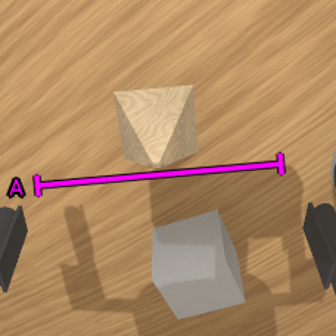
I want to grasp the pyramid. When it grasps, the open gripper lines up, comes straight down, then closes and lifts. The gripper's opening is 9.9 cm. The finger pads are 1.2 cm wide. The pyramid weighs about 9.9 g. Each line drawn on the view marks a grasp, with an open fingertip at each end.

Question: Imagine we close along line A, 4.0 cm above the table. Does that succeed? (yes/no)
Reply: no
